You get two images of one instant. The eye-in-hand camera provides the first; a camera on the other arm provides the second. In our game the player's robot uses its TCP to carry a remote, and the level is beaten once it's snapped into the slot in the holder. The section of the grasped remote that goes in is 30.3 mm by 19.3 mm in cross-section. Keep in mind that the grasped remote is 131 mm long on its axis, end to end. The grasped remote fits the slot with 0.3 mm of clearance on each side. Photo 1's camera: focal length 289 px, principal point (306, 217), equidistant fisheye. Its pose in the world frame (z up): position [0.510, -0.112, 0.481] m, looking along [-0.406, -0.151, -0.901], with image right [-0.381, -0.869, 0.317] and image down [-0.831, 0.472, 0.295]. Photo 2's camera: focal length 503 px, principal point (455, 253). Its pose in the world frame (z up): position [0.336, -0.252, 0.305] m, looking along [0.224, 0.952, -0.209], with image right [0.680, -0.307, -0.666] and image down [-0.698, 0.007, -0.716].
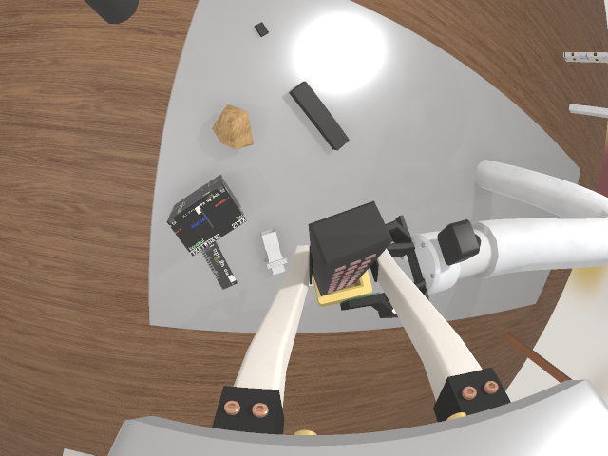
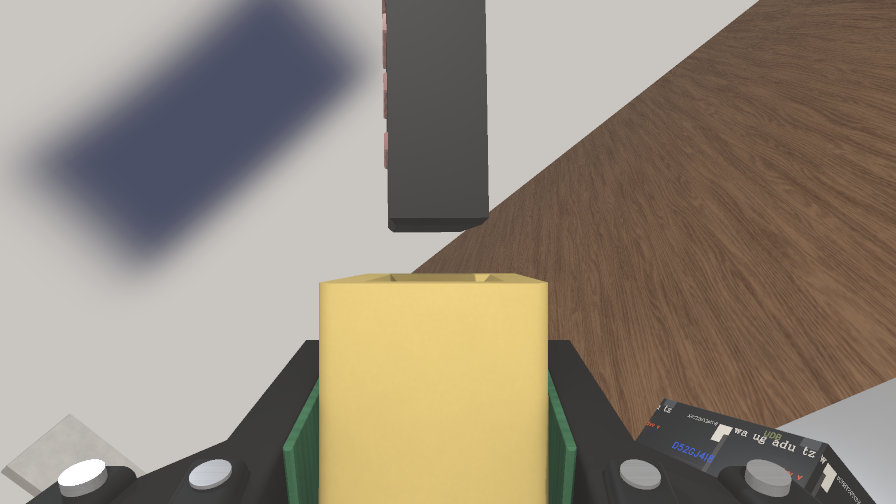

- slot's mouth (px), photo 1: (341, 278)
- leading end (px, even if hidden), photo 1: (333, 279)
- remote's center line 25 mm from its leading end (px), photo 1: (335, 274)
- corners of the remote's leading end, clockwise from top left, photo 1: (314, 276), (345, 265), (352, 283), (321, 294)
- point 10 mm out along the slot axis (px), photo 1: (342, 276)
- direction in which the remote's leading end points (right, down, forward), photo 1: [0.04, 0.36, 0.93]
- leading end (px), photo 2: (432, 229)
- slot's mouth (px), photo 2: (438, 277)
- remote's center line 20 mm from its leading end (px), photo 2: (431, 139)
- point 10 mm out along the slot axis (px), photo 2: (438, 228)
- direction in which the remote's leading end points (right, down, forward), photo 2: [0.02, 1.00, -0.01]
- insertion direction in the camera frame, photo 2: [0.00, 1.00, -0.01]
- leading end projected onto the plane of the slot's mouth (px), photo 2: (432, 275)
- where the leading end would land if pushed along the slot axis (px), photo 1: (333, 281)

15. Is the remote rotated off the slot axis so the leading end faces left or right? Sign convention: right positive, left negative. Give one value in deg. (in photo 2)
1

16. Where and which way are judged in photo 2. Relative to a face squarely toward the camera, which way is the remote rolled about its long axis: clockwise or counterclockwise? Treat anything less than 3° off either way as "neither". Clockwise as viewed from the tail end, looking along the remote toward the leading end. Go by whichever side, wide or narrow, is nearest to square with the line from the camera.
counterclockwise

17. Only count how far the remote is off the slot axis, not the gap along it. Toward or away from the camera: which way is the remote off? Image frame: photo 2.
Away from the camera

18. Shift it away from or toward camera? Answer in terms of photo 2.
Toward

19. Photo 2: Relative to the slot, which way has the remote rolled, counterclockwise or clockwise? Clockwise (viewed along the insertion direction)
counterclockwise

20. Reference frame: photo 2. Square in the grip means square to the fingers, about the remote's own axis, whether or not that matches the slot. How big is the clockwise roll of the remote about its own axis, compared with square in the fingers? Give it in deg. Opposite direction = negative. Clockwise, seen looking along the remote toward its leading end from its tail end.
-19

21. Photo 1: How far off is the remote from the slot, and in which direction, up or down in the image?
3.2 mm down

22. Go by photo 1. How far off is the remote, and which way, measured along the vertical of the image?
3.2 mm toward the bottom
